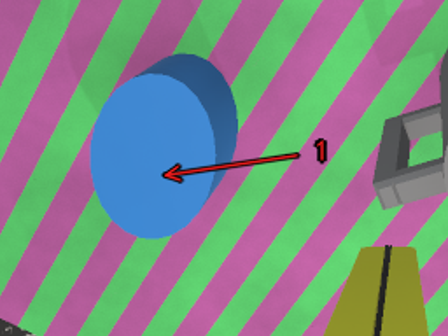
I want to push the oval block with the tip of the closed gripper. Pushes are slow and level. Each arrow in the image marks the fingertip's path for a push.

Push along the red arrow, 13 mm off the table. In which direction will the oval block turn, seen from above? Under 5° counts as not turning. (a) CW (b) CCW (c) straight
a
